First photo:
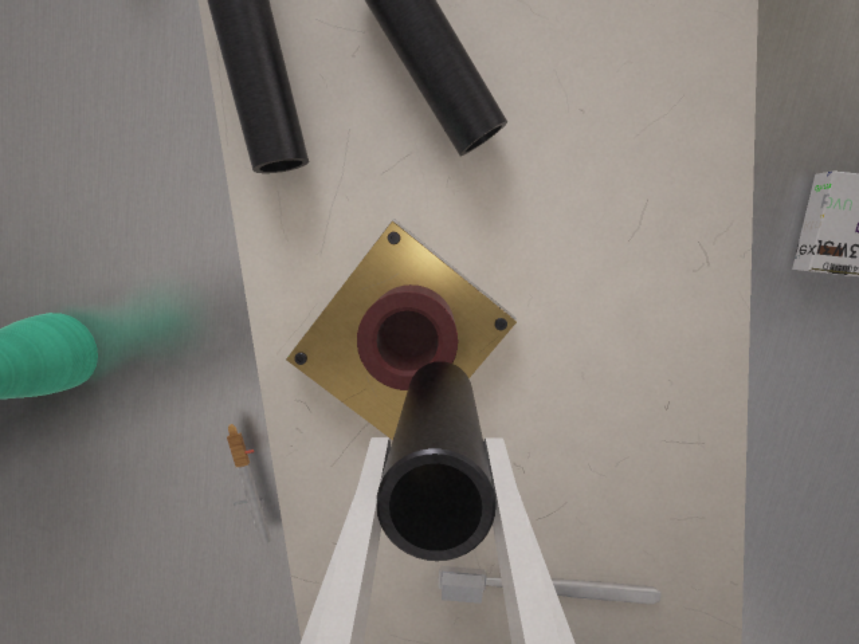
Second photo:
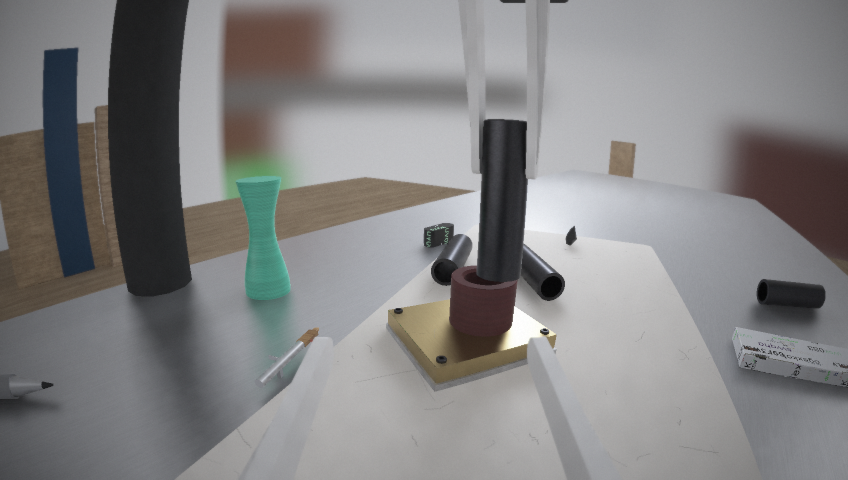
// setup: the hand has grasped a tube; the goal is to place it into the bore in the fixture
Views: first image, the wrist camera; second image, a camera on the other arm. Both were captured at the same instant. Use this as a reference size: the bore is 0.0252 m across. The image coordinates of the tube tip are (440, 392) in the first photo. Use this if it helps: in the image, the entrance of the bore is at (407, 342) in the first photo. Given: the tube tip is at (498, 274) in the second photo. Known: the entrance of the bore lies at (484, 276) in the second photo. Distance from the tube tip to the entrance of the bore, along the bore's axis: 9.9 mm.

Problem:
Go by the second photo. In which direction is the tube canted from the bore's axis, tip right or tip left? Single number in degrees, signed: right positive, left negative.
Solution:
0
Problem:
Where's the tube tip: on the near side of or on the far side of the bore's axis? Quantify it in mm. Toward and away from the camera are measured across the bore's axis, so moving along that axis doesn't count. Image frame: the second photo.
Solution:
20.8 mm to the near side
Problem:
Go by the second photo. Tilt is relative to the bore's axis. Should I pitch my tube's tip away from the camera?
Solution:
Yes.
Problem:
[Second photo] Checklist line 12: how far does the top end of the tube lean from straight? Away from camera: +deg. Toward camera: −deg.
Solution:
3°
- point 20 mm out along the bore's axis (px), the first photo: (403, 354)
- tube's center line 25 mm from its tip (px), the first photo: (439, 413)
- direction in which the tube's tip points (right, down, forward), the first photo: [0.04, -0.13, 0.99]
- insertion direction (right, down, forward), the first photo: [0.02, -0.17, 0.99]
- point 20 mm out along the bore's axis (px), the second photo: (487, 245)
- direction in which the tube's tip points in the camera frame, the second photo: [-0.02, 0.97, 0.24]
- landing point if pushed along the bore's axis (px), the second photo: (496, 290)
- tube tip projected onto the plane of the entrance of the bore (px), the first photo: (440, 384)
